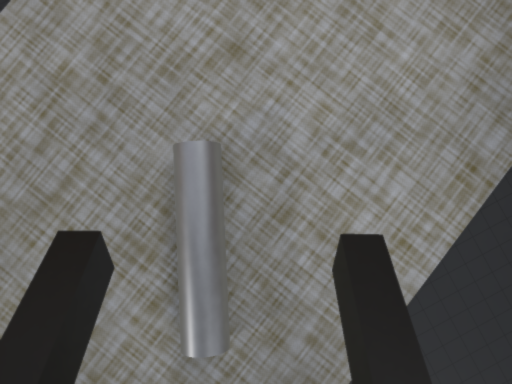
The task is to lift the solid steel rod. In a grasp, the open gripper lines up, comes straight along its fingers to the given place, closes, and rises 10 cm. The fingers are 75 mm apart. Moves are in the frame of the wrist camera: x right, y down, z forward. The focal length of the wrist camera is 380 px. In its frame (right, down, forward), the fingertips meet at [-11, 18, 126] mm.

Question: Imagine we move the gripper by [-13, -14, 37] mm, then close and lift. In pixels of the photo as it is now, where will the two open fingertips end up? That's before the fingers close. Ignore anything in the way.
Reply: [111, 201] and [286, 203]

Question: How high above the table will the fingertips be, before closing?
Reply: 14 mm

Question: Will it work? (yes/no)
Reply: yes
